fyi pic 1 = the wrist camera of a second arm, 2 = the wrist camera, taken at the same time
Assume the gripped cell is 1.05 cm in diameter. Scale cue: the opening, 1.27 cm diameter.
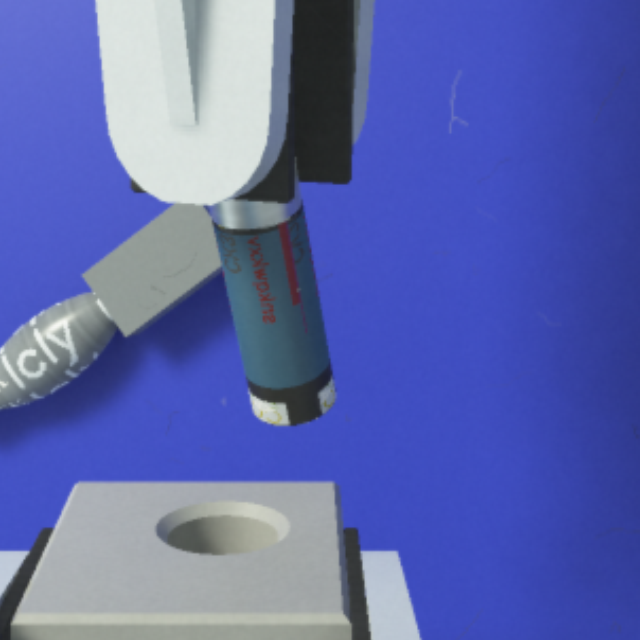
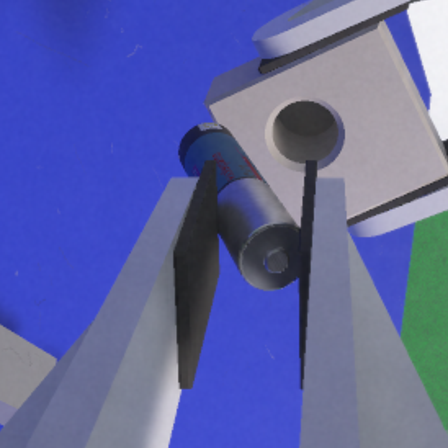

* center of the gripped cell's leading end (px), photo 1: (294, 402)
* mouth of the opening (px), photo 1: (222, 526)
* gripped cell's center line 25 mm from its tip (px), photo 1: (260, 225)
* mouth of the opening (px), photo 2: (304, 134)
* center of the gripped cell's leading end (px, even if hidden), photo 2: (206, 149)
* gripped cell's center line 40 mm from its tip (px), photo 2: (267, 245)
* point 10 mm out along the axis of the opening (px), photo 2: (303, 153)
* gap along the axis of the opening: 9.8 mm
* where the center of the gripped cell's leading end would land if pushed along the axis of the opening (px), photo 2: (213, 130)
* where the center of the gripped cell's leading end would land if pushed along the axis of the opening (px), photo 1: (294, 477)

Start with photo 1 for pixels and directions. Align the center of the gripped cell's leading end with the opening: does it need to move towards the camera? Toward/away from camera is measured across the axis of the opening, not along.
yes

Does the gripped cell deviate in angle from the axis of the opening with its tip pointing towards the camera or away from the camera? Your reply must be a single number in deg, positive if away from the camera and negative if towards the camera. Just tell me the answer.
+17

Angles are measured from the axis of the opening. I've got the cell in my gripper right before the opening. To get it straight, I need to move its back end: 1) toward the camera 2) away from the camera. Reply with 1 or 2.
2

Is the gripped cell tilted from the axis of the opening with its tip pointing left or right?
right

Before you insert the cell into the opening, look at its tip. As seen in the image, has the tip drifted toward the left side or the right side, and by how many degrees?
The right side, 10 degrees
